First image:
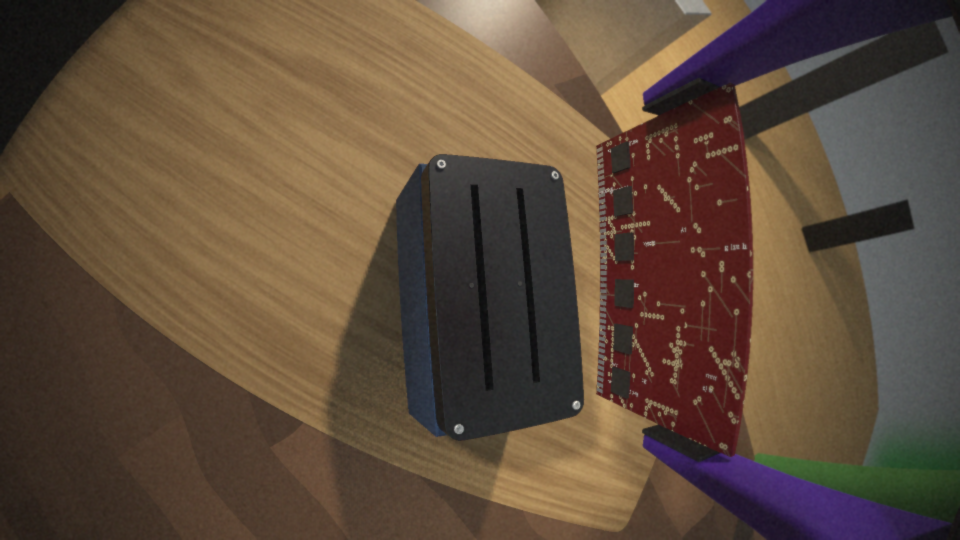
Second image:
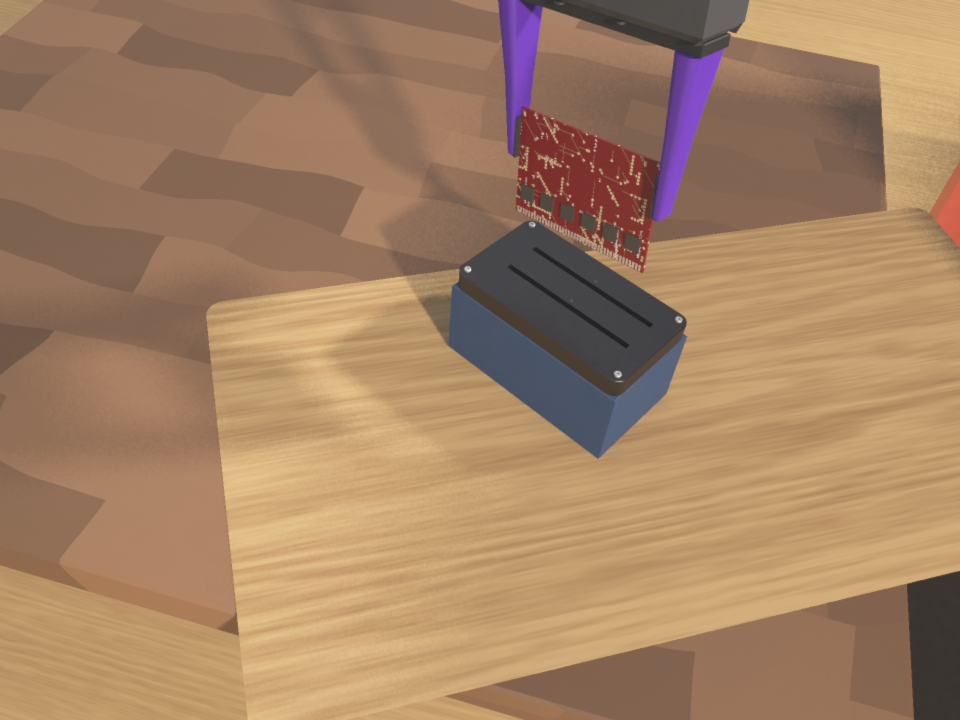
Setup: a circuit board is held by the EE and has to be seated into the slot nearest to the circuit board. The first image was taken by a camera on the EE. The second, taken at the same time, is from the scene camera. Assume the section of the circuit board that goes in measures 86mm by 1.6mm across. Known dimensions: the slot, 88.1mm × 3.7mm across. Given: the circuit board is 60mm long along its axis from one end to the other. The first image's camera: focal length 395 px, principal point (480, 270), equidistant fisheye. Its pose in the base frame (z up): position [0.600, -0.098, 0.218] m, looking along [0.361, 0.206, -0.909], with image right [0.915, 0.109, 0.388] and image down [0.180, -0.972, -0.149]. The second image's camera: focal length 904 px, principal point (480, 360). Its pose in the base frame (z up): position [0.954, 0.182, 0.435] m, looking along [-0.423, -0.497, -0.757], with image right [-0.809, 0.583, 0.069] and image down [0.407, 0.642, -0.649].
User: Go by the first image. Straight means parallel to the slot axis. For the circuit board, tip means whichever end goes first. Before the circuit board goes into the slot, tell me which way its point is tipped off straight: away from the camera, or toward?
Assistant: Away
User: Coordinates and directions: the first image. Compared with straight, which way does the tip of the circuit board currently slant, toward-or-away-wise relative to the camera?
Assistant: Away from the camera
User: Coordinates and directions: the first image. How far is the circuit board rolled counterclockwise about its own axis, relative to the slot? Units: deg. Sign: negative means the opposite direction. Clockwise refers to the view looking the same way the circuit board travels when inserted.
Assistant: -1
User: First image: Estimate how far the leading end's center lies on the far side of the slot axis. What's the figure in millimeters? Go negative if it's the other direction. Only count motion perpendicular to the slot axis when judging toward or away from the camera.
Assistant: 0
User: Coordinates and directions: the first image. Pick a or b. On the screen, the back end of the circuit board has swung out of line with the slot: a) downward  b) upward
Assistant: a
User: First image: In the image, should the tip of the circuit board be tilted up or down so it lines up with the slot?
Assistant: down
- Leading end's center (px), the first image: (601, 269)
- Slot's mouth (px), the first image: (528, 283)
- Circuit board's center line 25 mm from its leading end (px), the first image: (650, 269)
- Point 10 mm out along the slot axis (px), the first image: (540, 280)
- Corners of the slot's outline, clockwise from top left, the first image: (516, 188), (523, 188), (540, 381), (532, 383)
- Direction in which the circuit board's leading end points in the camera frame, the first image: [-0.29, 0.00, 0.96]
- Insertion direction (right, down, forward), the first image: [-0.39, 0.15, 0.91]
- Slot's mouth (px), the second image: (566, 304)
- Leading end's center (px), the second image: (576, 240)
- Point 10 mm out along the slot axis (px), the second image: (568, 292)
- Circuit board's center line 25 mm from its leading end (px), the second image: (581, 198)
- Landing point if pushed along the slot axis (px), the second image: (563, 303)
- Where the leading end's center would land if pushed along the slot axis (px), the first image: (530, 286)
